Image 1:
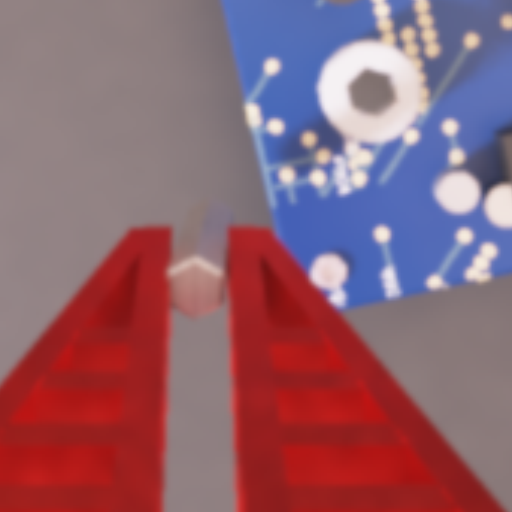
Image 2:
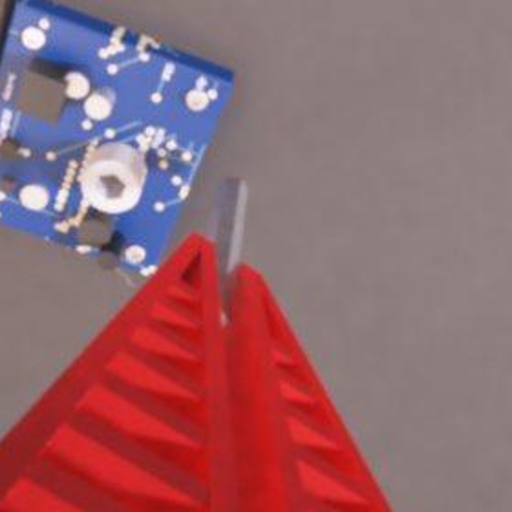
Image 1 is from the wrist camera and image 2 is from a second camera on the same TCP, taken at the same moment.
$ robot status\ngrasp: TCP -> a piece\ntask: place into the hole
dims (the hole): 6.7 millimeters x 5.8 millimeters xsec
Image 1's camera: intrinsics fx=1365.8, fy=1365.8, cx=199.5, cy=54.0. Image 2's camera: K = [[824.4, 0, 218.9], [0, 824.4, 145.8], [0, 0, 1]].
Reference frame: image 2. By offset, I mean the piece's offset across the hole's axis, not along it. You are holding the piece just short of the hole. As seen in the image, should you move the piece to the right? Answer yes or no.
No

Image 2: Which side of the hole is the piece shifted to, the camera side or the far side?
The camera side, 8 mm.

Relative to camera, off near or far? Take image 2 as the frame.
Near

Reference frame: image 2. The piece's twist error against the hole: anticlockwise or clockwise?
The twist error is clockwise.

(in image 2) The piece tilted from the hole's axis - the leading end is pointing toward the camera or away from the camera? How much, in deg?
0 degrees
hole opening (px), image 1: [372, 92]
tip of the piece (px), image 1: [210, 220]
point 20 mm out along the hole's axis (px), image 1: [385, 104]
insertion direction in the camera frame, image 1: [0.05, -0.04, 1.00]
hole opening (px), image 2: [110, 187]
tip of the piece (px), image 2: [232, 187]
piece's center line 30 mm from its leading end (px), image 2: [218, 276]
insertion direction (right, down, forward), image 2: [0.08, -0.46, 0.88]
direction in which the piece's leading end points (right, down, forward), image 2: [0.09, -0.46, 0.88]
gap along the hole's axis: 0.001 m
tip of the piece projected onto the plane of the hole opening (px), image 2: [233, 184]
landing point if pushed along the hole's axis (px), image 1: [210, 218]

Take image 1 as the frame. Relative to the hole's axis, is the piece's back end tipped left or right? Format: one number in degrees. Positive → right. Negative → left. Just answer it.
1
